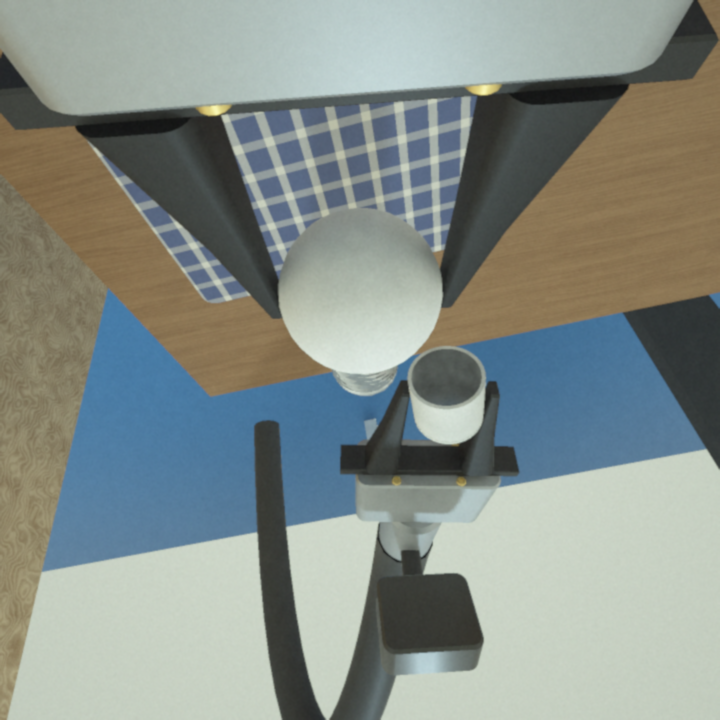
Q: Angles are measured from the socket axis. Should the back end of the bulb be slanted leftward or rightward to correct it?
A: It should be slanted leftward.
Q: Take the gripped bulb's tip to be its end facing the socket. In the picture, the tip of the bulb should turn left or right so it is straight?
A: right
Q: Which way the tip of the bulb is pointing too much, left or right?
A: It points too much to the left.
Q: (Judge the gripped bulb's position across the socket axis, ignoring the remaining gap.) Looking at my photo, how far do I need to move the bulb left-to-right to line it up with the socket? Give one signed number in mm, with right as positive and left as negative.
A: +30.2 mm
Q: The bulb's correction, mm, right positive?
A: 30.2 mm
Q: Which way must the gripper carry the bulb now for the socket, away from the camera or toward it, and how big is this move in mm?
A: Toward the camera, 4.2 mm.
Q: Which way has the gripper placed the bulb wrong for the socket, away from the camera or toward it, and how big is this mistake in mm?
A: Away from the camera, 4.2 mm.
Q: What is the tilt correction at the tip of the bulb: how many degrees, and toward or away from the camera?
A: 16° toward the camera
